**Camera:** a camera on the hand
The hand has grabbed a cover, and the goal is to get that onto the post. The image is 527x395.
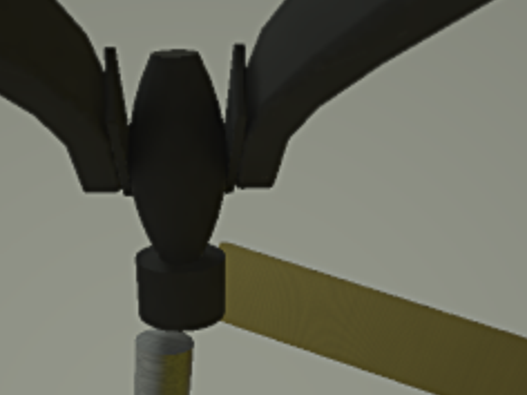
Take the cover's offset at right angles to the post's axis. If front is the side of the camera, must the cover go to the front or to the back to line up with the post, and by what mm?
To the front, 2.8 mm.
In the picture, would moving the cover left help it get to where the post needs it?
Yes
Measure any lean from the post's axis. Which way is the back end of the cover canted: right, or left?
It's canted left.
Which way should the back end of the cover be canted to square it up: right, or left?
It should be canted right.
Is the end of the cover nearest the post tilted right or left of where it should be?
right
